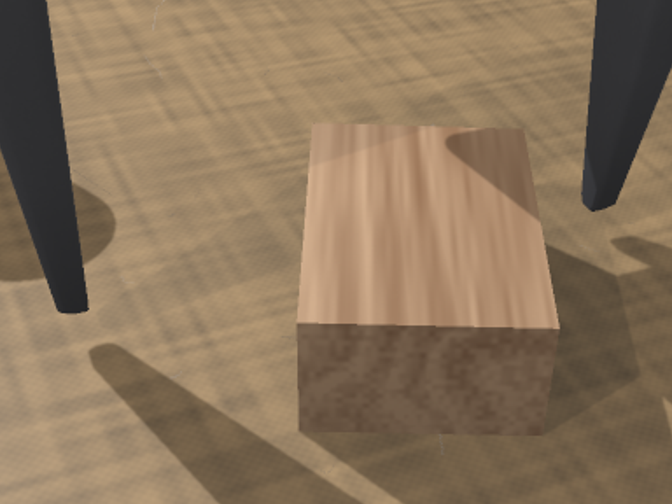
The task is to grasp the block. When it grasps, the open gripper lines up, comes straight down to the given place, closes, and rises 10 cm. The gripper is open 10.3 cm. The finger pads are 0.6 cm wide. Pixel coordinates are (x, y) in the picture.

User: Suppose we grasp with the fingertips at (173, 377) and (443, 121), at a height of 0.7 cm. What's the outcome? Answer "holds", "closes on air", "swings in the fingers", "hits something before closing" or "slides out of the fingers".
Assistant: slides out of the fingers
